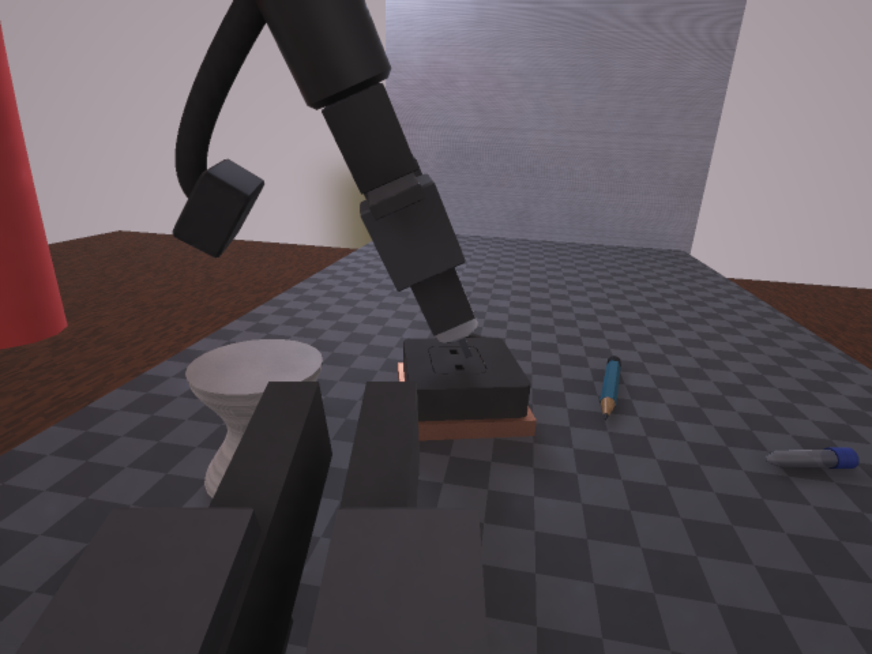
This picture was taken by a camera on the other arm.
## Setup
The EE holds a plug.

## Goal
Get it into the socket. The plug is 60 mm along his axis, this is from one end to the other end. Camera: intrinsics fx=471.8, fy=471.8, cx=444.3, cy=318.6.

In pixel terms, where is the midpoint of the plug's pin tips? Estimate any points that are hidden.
(464, 345)
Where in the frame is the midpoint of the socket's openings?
(456, 359)
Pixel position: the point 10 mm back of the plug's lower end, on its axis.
(458, 332)
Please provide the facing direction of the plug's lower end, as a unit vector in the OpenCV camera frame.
[0.36, 0.80, 0.47]
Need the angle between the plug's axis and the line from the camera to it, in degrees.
58°
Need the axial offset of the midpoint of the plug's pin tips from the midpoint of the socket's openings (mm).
12.1 mm
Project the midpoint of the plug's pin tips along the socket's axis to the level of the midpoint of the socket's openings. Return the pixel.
(463, 363)
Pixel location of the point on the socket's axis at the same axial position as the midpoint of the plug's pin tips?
(457, 341)
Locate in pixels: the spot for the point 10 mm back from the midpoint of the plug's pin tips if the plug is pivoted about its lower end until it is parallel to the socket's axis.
(465, 329)
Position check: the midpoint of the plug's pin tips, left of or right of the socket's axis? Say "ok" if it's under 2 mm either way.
right
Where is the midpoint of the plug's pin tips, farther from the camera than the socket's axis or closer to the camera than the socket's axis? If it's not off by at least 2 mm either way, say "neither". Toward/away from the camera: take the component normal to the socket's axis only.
closer
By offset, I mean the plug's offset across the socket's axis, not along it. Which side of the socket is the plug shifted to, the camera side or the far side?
The camera side, 6.0 mm.
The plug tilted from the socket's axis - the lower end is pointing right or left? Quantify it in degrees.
right, 23°
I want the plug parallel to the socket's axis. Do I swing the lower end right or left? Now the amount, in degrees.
left, 23°
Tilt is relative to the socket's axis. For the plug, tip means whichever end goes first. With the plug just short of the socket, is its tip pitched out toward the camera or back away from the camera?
Back away from the camera
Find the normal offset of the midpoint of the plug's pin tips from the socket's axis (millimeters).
7.3 mm
